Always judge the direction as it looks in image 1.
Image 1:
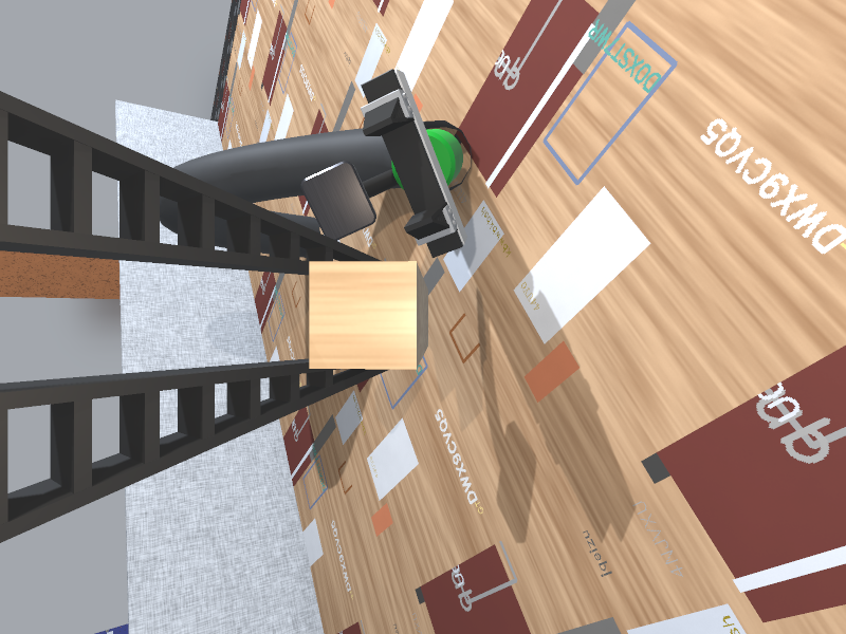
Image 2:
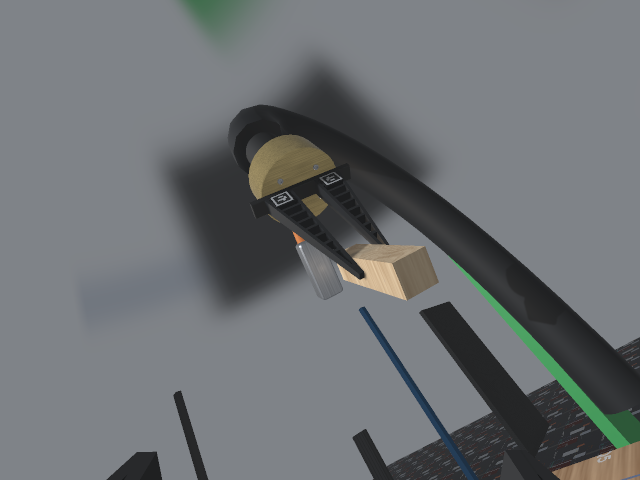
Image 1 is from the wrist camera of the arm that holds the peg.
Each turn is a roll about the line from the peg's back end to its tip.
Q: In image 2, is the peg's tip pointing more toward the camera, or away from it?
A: Toward
